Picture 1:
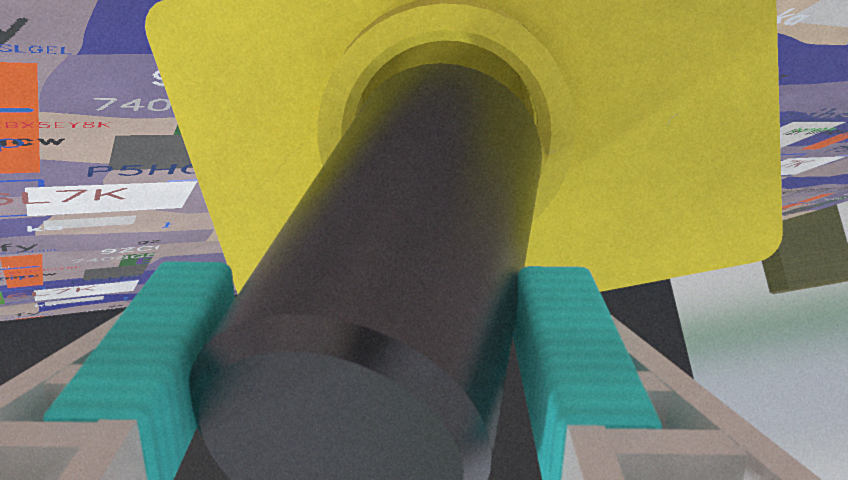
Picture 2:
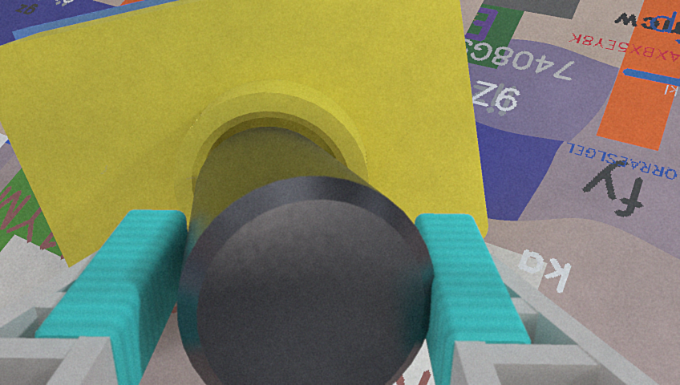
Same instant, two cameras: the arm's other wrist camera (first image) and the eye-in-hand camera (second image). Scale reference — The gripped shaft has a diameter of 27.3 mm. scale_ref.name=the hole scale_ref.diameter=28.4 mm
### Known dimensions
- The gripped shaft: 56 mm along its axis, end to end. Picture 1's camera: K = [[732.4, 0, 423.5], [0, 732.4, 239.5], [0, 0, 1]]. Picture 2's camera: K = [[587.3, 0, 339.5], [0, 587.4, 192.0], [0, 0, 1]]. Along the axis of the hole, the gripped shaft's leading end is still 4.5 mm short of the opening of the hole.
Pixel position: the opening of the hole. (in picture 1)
(446, 138)
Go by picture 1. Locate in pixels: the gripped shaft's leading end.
(448, 147)
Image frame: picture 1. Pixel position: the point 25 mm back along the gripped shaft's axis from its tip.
(410, 245)
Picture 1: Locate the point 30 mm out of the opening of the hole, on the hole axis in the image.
(452, 207)
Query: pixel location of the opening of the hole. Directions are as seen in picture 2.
(271, 188)
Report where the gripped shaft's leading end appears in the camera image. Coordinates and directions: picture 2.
(267, 196)
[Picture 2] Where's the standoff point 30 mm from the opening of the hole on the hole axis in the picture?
(250, 267)
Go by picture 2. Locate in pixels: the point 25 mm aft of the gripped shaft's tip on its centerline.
(281, 230)
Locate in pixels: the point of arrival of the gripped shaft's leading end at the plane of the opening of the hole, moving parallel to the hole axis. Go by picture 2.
(270, 187)
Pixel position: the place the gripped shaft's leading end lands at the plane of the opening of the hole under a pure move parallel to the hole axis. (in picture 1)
(447, 139)
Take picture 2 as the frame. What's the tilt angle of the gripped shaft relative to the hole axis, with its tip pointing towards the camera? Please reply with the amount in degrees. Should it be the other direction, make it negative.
-15
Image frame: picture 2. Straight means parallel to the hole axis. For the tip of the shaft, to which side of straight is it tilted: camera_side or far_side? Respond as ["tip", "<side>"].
["tip", "far_side"]
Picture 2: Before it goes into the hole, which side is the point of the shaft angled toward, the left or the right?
It's angled toward the left.
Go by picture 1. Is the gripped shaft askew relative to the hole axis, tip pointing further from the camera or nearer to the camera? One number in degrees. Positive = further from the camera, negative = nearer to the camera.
-11
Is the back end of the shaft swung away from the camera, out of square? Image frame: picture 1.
Yes
